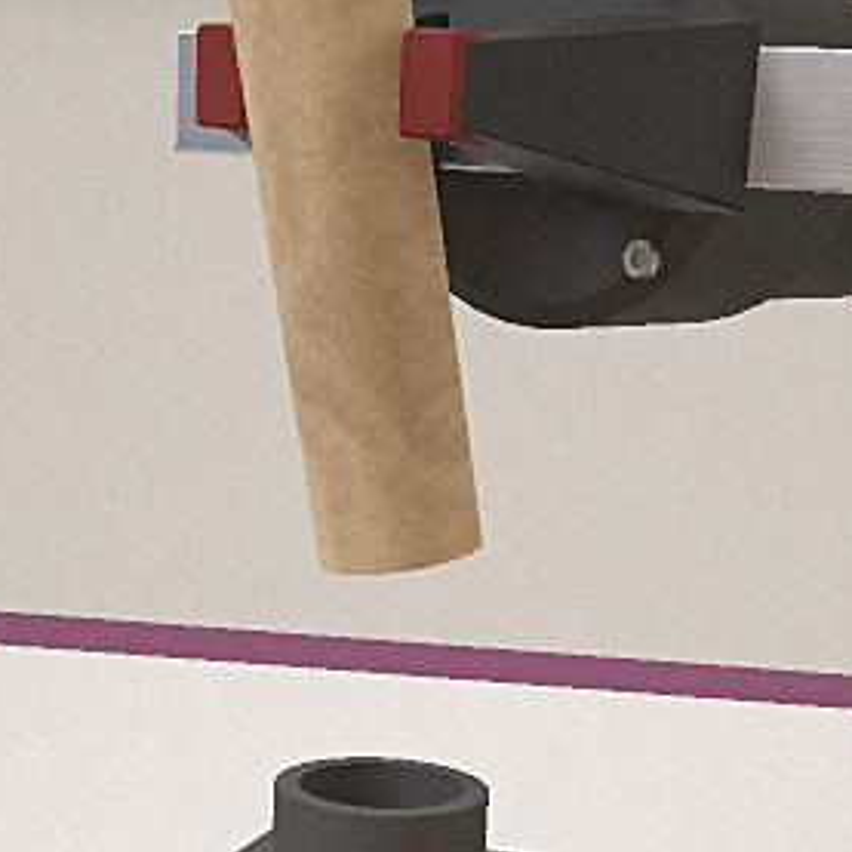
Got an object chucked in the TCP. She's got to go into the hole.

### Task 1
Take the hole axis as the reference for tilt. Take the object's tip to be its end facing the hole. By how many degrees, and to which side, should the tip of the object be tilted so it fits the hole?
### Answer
11° to the left
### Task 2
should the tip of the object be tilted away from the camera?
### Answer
no
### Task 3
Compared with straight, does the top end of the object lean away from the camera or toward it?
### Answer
toward
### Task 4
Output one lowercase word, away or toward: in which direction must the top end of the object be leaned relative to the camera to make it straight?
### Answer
away
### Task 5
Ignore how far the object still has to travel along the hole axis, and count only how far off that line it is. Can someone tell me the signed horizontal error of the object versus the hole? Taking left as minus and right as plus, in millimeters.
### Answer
+1 mm
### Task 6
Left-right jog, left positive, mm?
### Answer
1 mm
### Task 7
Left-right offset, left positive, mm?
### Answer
-1 mm
